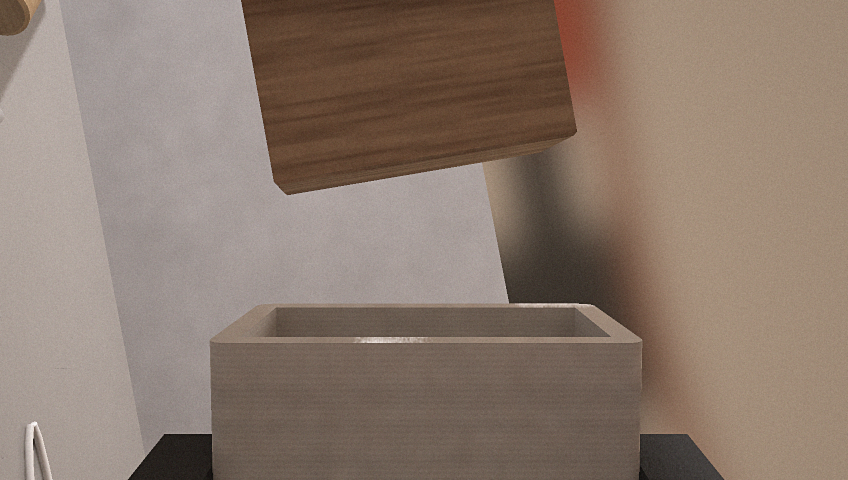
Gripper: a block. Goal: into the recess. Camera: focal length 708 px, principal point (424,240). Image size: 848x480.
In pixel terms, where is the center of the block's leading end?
(422,167)
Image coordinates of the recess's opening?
(425,320)
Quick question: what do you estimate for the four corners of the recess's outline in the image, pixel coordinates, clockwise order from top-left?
(240,336), (276,307), (574,307), (611,336)
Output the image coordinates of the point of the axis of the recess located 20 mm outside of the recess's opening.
(425,164)
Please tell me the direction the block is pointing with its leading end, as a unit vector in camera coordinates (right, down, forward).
[0.18, 0.98, 0.00]
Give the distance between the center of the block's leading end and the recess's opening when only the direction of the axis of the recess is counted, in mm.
19.9 mm
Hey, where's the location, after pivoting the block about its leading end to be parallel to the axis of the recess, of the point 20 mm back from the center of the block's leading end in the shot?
(422,22)
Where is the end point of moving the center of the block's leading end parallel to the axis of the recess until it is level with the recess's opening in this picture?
(422,306)
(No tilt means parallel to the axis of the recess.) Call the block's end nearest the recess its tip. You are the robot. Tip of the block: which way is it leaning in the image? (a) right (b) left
a
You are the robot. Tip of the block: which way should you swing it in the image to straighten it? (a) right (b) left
b
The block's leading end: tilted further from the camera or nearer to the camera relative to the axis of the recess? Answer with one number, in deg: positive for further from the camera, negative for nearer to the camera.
-4
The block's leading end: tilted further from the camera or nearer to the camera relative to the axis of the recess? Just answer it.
Nearer
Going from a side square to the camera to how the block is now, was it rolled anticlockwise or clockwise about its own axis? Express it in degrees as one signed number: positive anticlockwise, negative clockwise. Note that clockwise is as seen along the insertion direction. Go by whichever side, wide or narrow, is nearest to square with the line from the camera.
8
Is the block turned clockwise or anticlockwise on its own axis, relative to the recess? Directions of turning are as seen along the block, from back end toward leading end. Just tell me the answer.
Anticlockwise
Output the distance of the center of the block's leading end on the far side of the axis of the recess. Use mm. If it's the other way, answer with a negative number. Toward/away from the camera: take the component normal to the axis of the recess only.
10.3
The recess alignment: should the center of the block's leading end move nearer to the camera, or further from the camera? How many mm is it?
Nearer, 10.3 mm
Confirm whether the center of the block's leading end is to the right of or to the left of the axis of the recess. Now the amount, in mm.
Left, 0.5 mm
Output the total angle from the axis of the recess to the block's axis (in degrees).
11°
